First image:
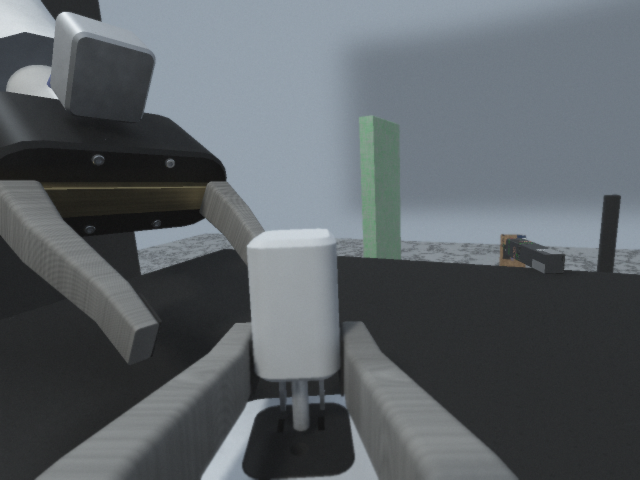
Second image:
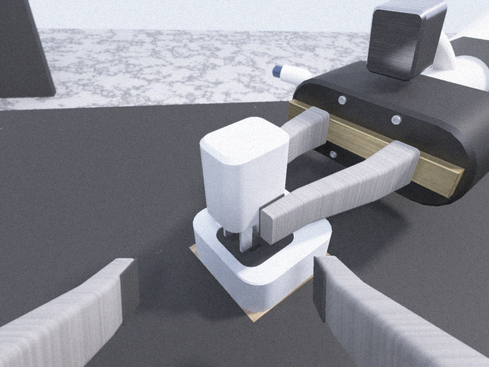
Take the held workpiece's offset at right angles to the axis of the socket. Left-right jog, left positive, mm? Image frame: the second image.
-4.5 mm
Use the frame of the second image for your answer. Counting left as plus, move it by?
-4.5 mm
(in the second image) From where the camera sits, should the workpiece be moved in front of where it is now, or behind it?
behind
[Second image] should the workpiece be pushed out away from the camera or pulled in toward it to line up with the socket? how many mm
pushed out away from the camera, 3.2 mm
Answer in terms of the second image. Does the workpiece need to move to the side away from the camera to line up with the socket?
Yes
